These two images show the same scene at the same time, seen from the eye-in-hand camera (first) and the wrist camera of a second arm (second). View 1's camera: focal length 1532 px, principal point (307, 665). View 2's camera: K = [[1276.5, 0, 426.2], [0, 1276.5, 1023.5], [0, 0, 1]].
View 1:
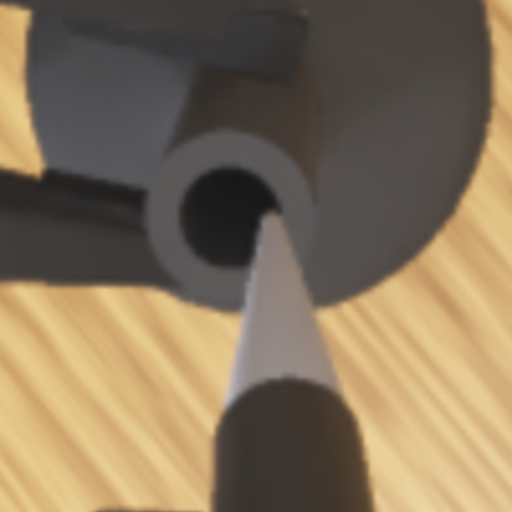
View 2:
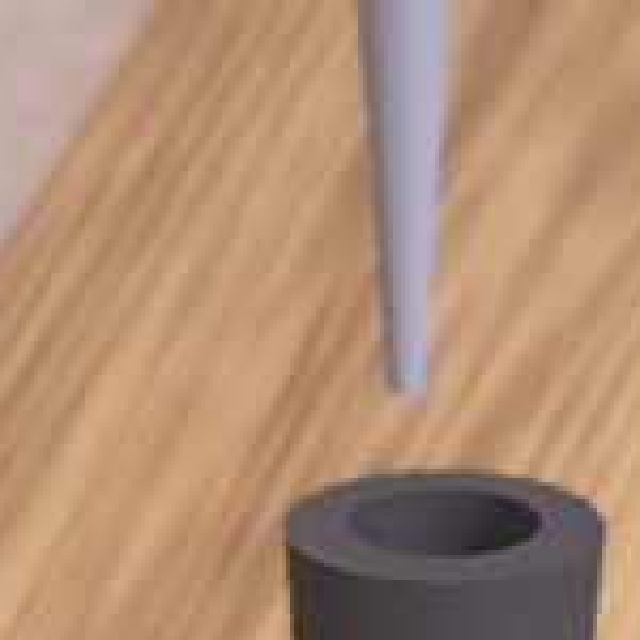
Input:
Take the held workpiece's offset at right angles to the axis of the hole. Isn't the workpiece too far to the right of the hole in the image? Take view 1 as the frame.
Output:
Yes

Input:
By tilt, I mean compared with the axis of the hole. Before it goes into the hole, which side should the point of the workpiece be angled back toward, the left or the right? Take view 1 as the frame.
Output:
It should be angled back toward the right.
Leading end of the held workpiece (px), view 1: (271, 223)
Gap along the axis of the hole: 5.2 mm
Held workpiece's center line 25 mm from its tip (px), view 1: (278, 312)
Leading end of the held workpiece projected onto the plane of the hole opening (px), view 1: (274, 208)
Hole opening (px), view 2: (444, 520)
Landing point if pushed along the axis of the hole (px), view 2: (406, 494)
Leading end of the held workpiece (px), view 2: (405, 392)
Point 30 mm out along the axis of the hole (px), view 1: (207, 320)

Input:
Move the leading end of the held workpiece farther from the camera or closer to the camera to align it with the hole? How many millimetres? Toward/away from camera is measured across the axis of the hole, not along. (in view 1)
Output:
1.9 mm farther
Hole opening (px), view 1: (230, 218)

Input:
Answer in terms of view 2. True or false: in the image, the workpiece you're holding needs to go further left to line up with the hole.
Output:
False

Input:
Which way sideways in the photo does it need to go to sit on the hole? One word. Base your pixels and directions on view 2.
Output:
right
